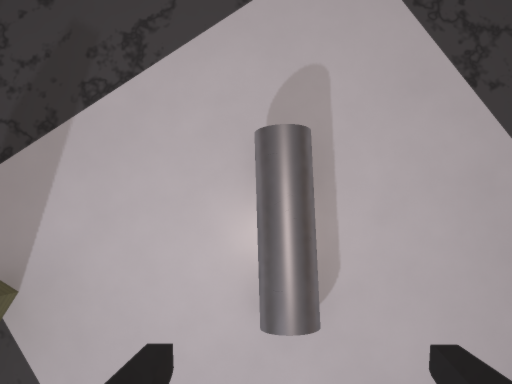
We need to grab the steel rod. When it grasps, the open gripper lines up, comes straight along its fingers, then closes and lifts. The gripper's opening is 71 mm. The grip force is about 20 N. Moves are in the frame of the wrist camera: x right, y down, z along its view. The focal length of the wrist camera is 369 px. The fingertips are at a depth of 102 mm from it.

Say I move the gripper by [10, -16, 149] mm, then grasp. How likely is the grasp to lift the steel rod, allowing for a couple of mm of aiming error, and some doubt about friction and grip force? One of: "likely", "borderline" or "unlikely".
likely

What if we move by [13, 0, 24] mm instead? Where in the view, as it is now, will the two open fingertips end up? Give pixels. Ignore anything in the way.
[226, 325] and [434, 325]

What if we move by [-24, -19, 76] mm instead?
[159, 247] and [306, 247]

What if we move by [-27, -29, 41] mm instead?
[127, 233] and [309, 233]

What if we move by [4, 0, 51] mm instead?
[209, 301] and [380, 301]

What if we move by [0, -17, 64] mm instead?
[205, 255] and [362, 255]

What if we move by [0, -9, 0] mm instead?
[173, 324] and [429, 325]
